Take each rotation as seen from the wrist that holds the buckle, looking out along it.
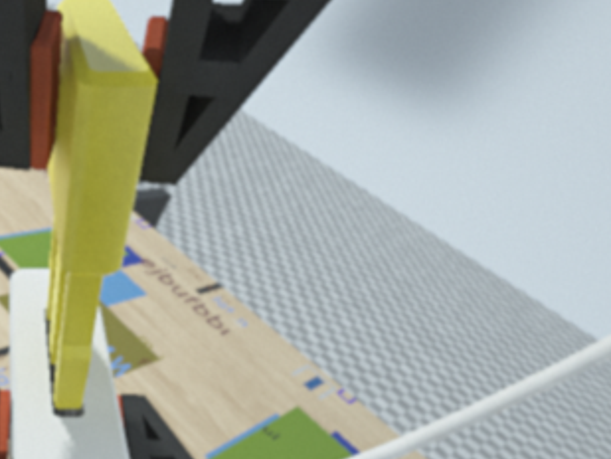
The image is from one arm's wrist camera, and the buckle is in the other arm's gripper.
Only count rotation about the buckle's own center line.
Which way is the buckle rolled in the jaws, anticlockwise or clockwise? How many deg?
Anticlockwise, 13°
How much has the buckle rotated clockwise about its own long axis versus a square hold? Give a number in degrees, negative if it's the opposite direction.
-13
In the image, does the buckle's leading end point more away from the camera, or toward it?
Away
